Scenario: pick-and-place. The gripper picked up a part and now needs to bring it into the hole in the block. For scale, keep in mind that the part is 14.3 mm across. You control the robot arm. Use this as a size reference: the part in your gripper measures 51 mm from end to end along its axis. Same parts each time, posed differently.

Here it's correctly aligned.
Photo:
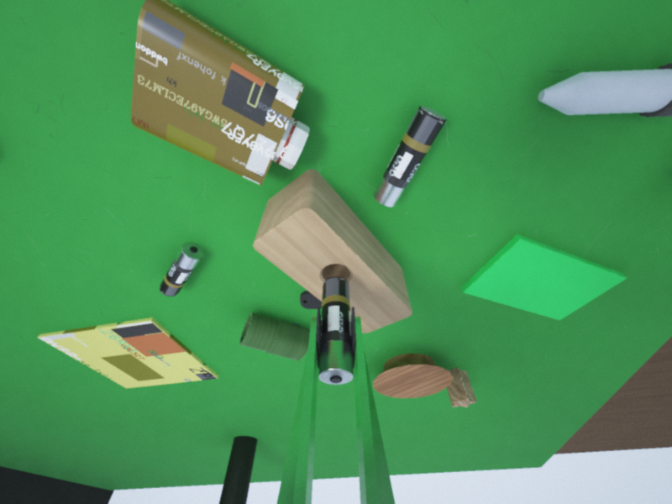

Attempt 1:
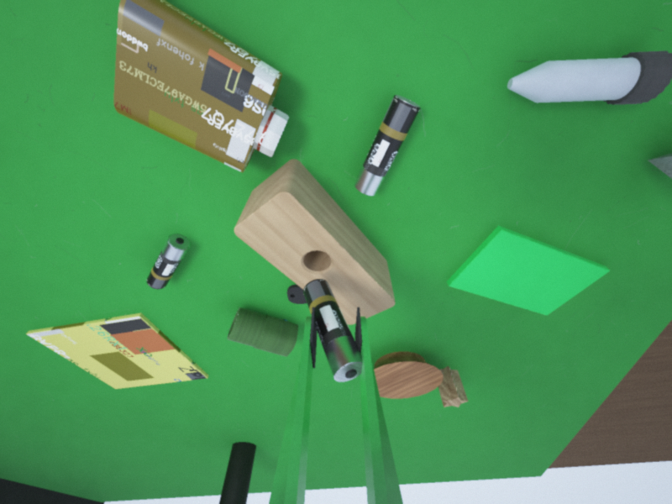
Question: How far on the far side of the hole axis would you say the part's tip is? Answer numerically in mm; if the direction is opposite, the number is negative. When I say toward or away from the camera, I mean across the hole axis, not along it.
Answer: 5.3

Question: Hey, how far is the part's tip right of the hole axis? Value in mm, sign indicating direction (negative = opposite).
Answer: 0.4
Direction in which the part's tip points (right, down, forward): [-0.33, -0.60, 0.73]
